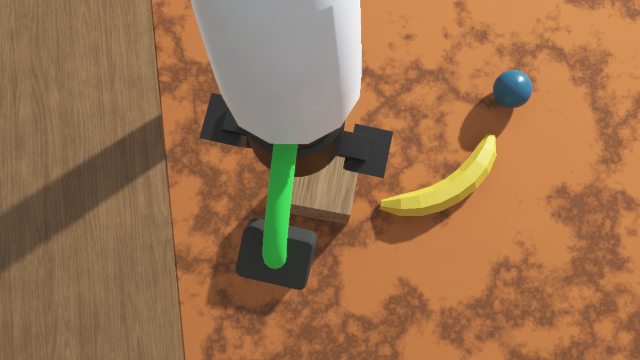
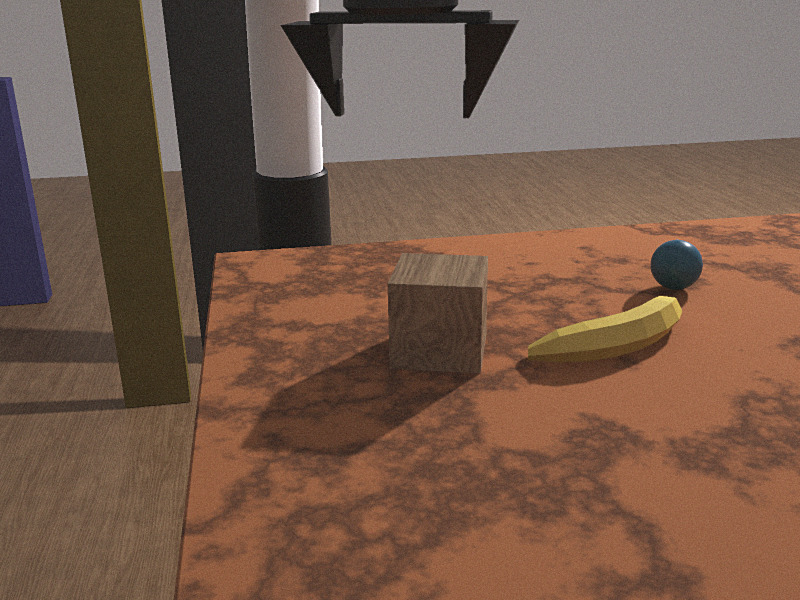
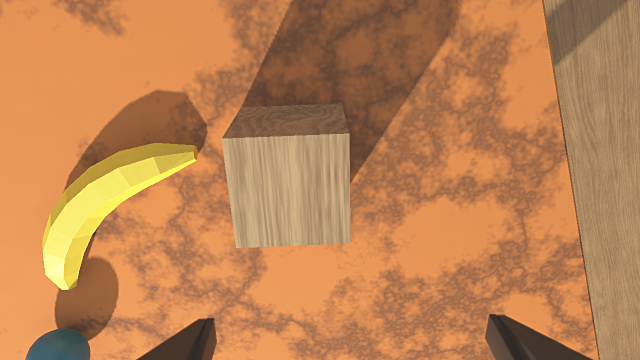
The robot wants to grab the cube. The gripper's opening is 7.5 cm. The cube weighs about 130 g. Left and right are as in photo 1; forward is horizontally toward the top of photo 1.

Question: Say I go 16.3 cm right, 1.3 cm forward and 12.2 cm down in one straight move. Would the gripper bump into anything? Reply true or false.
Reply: false
